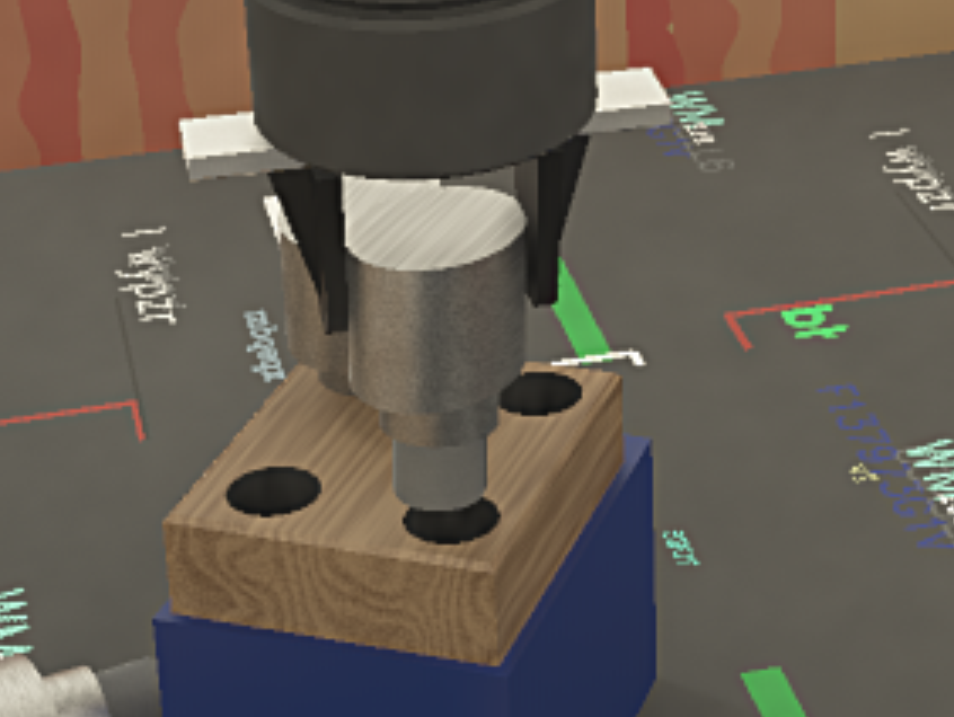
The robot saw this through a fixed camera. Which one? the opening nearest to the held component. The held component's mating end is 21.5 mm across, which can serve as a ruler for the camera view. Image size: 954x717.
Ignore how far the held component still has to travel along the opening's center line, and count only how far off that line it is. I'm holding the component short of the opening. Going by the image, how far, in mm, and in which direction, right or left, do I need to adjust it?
2.3 mm, right
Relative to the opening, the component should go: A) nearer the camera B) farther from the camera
B
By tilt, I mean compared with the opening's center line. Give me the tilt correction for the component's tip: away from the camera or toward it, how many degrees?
Away from the camera, 5°
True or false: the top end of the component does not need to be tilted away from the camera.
True
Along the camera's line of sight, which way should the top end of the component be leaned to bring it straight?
Toward the camera
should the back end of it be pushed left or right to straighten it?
left
